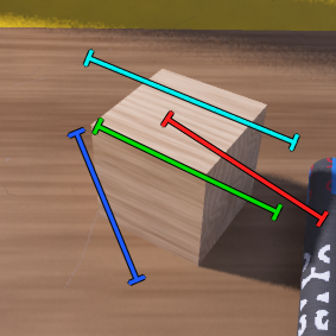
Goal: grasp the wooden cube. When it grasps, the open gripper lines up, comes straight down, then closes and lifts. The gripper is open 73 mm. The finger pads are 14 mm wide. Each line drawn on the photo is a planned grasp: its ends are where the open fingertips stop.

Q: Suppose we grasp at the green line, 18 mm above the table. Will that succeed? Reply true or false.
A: true
